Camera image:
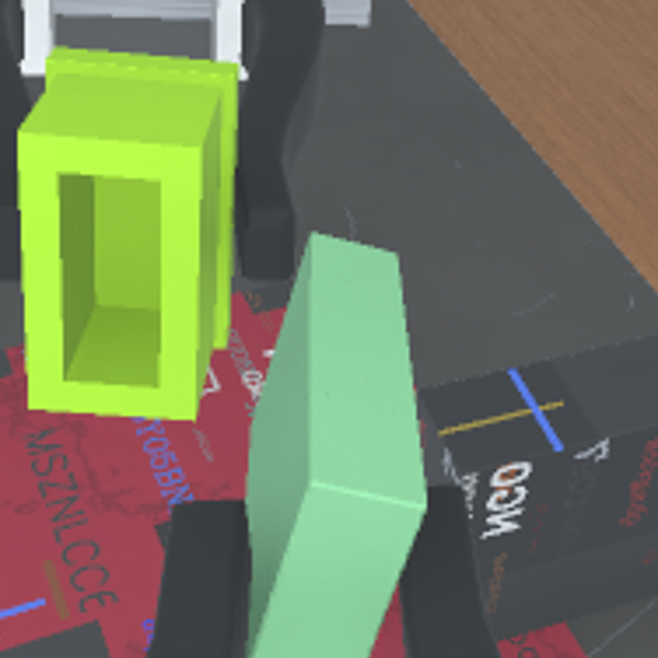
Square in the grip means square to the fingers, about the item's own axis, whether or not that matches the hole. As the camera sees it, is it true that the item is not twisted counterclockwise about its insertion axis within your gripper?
Yes

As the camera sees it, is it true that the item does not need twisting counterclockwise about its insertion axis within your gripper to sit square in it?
No

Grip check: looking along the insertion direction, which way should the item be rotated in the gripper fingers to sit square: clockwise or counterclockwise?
Counterclockwise

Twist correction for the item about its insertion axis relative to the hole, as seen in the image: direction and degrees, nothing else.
counterclockwise 12.2°

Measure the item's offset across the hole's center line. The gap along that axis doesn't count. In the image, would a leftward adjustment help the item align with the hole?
Yes

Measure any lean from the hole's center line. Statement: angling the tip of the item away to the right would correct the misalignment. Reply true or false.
true

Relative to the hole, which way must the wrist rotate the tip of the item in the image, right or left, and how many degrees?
Right, 3.2 degrees
